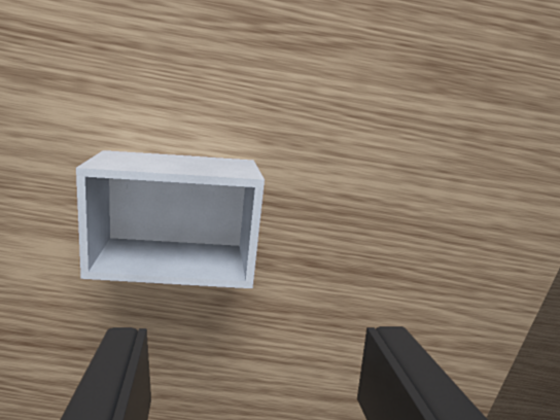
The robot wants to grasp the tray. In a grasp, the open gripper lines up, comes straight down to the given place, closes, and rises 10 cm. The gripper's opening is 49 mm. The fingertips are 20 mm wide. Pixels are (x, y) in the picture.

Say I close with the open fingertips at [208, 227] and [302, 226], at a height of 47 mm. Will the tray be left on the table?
No.
